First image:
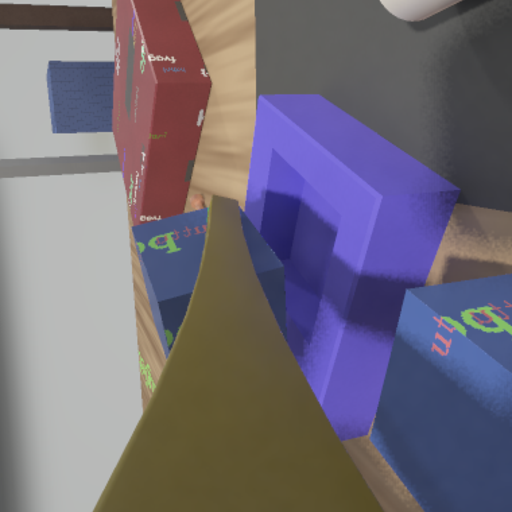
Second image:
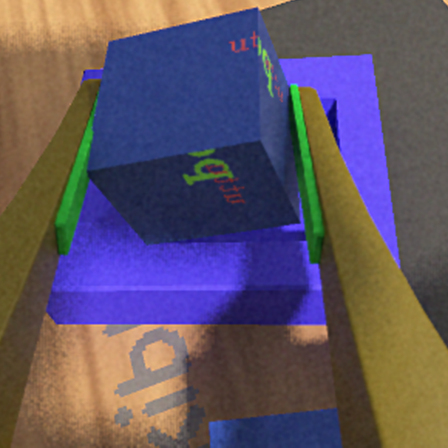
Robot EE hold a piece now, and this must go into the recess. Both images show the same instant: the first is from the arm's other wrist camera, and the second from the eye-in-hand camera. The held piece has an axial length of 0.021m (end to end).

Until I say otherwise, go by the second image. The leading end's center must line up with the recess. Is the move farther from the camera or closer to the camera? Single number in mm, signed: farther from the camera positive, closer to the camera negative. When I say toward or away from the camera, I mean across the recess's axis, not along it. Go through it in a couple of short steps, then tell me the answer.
The second image: leading end at (223, 167), recess at (257, 165)
The first image: leading end at (261, 282), recess at (290, 243)
Let g be the gap along the axis, d the offset away from the second image's camera, and s the offset to the right in the second image
s ≈ -5.6 mm
In the second image it looks 0.6 mm out along the axis: 0.56 g + 0.83 d + 0.04 s = 0.6
In the first image it looks 6.4 mm out along the axis: 0.9 g + 0.4 d - 0.17 s = 6.4
Solving: g = 8.0 mm, d = -4.4 mm
Final answer: +4.4
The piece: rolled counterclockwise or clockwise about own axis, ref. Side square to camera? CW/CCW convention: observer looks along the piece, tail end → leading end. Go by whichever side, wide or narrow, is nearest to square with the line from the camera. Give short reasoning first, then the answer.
Across its leading end, its midline runs from (154, 178) to (296, 154)
Square to the camera, that would run from (158, 205) to (287, 129)
So it's rolled about 26° clockwise
Final answer: clockwise
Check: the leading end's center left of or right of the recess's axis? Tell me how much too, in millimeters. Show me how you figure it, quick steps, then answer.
Leading end at (223, 167), recess at (257, 165)
Gap along the axis ≈ 7.9 mm
Pushed straight in, it lands at (229, 192)
Its miss has a component of 32.5 px left
Scale that way ≈ 5.76 px/mm
Offset = 32.5 / 5.76 = 5.6 mm
Final answer: 5.6 mm left
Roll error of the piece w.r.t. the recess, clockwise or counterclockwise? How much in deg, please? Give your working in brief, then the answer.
Across its leading end, its midline runs from (154, 178) to (296, 154)
Matched to the recess, that would run from (154, 177) to (296, 156)
So it's rolled about 2° counterclockwise
Final answer: 2 deg counterclockwise
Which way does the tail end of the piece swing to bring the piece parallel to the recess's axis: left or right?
right
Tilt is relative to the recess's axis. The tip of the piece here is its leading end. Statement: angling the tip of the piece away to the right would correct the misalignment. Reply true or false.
false
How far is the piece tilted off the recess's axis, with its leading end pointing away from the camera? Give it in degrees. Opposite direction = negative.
-2
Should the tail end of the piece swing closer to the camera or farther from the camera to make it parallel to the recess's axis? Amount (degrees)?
2 deg closer
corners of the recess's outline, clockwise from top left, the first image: (272, 147), (341, 215), (309, 346), (255, 263)
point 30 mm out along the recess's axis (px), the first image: (143, 259)
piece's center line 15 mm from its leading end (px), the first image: (187, 303)
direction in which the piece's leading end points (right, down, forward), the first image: [0.95, -0.26, 0.18]
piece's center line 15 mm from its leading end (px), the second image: (191, 111)
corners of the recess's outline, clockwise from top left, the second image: (182, 104), (336, 97), (347, 240), (166, 243)
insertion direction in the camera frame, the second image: [0.14, 0.66, 0.74]
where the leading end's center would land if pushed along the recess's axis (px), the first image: (297, 277)
